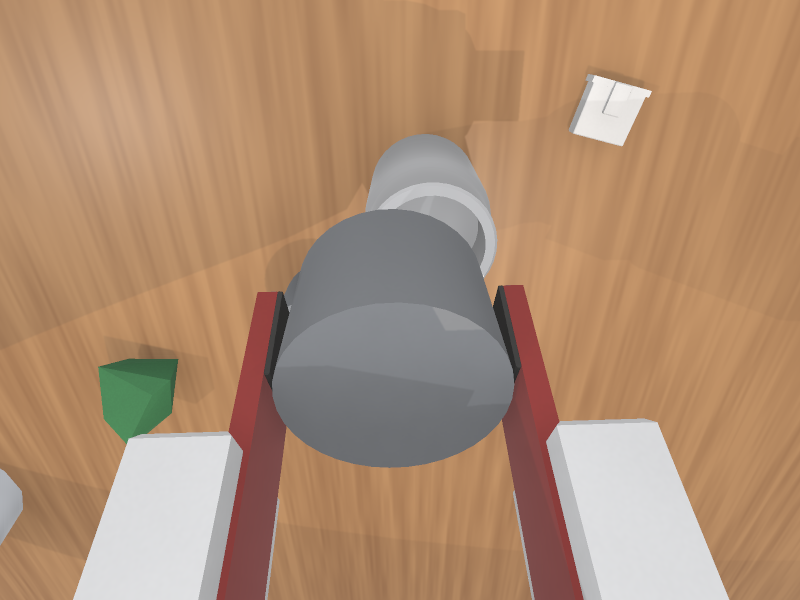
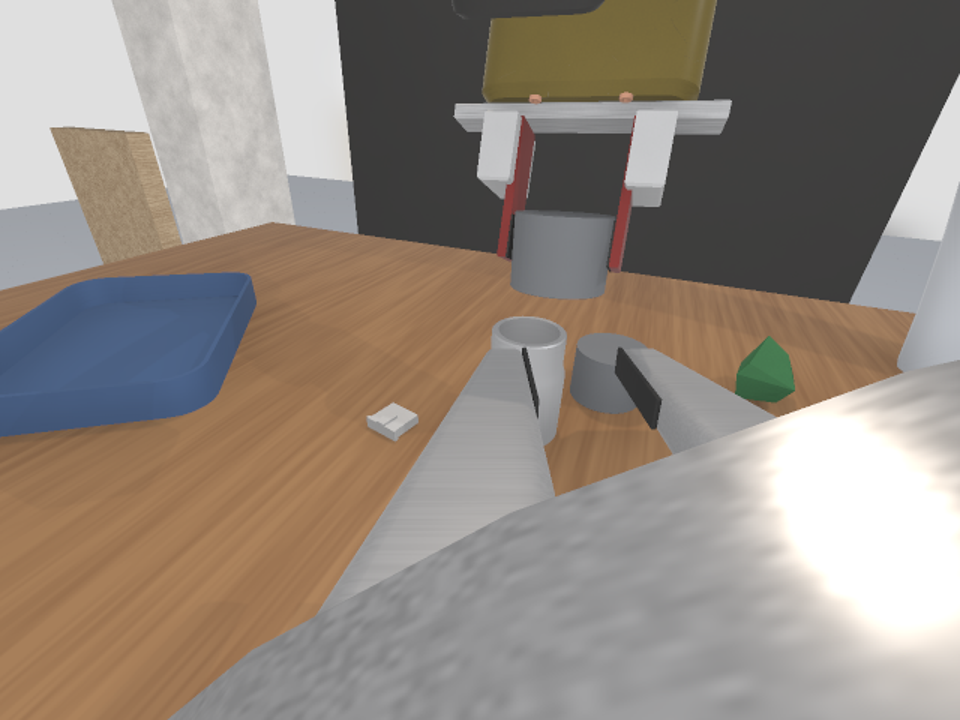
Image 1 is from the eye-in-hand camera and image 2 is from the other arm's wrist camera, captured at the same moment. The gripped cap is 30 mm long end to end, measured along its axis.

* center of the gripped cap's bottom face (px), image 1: (390, 291)
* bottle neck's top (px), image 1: (431, 248)
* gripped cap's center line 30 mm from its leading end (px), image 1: (393, 396)
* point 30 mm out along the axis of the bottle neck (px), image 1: (438, 307)
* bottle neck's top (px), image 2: (529, 330)
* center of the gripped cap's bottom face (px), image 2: (556, 288)
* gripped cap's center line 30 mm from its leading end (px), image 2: (564, 214)
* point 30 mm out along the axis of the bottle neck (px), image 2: (535, 266)
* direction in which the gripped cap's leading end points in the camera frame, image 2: [-0.04, 0.92, 0.38]
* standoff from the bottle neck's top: 21.9 mm
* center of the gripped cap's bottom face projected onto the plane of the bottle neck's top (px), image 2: (550, 334)
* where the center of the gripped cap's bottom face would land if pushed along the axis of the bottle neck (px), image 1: (393, 250)
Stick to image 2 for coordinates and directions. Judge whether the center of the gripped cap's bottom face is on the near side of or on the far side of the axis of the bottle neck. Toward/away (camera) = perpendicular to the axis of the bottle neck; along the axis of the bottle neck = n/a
near side
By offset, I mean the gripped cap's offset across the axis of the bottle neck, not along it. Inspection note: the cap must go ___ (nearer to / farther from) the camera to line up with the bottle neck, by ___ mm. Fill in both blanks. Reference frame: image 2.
Farther from, 1.4 mm
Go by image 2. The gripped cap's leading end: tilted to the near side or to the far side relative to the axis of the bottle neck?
near side
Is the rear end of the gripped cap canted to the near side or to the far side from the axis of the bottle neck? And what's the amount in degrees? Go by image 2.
far side, 7.2°
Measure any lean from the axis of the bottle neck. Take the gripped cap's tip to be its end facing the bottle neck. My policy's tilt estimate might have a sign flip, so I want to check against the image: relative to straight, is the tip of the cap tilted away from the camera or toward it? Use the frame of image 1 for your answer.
The tip is tilted toward the camera.
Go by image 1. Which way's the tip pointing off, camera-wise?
Toward the camera.
